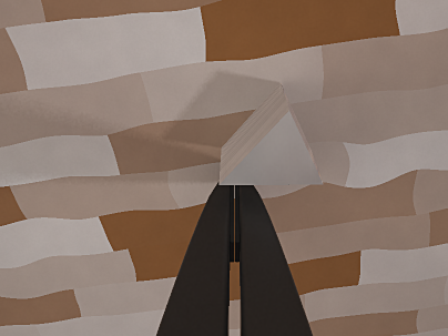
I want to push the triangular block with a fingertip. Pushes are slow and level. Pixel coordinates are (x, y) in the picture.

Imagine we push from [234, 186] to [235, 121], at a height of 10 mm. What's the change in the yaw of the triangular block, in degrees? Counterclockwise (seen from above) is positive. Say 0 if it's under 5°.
-61
